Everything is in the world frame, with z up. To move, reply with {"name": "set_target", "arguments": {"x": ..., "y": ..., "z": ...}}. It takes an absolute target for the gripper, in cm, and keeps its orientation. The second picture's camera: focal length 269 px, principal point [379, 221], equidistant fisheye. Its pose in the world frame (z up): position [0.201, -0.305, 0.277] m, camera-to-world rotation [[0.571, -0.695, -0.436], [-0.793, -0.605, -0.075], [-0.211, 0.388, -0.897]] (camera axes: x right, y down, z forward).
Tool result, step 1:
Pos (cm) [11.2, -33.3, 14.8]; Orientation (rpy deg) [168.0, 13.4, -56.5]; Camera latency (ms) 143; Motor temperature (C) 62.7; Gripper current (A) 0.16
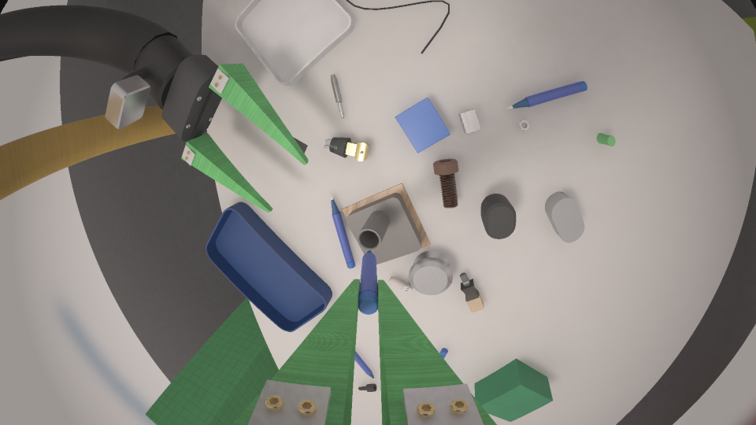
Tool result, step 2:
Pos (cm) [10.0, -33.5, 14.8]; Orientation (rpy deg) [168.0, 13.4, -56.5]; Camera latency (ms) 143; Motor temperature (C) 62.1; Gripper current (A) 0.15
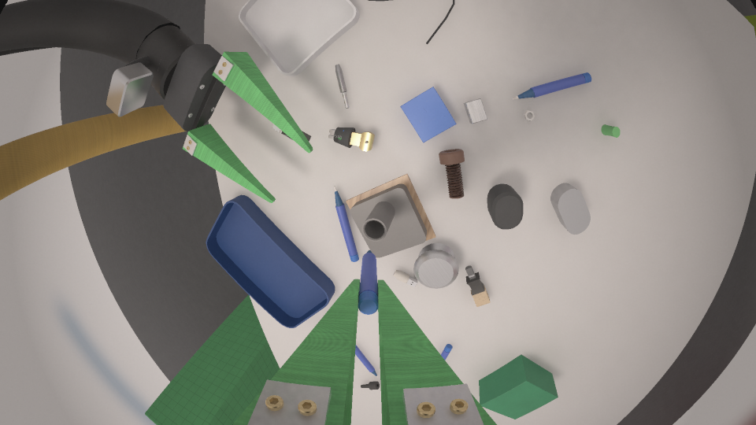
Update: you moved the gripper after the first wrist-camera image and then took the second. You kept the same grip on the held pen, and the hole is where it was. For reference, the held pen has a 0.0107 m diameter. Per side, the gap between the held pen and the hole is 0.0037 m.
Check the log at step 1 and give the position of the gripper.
[11.2, -33.3, 14.8]
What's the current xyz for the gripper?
[10.0, -33.5, 14.8]
